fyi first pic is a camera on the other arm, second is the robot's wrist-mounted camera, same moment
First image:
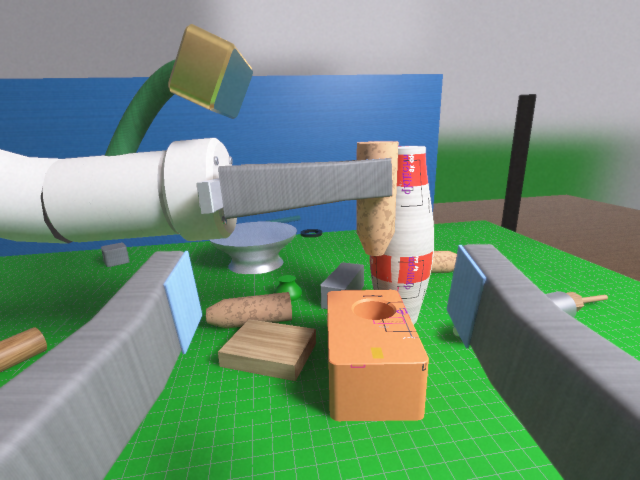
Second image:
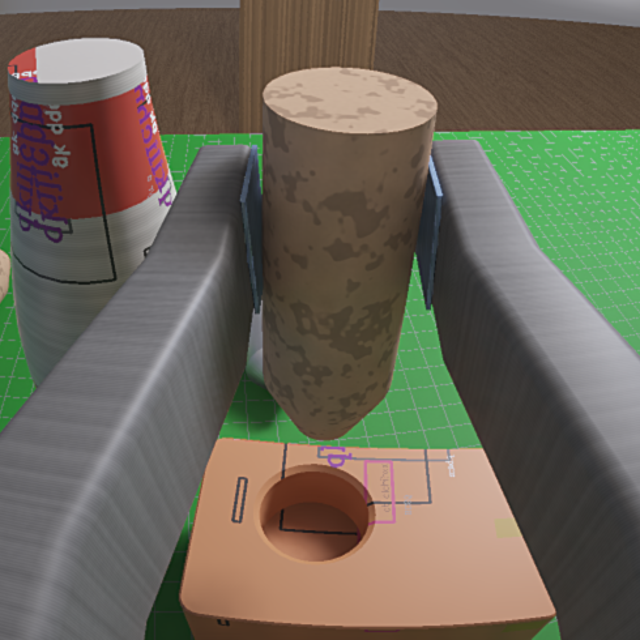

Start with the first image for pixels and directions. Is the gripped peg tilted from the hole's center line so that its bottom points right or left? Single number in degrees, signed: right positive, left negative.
0

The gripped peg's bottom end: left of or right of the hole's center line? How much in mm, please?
left, 0.1 mm
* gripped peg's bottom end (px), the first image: x=374, y=252
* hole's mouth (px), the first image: x=373, y=308
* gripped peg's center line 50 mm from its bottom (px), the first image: x=376, y=171
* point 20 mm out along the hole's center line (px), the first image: x=374, y=280
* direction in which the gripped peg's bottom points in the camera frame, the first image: [0.03, 0.95, 0.31]
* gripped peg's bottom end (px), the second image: x=323, y=417
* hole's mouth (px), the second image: x=314, y=512
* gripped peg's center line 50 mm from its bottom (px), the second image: x=342, y=201
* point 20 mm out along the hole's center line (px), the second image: x=318, y=469
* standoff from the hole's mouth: 39.1 mm
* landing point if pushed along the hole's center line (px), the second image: x=315, y=512
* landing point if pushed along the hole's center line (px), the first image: x=373, y=308

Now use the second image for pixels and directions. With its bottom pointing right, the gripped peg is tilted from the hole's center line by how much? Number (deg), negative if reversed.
0
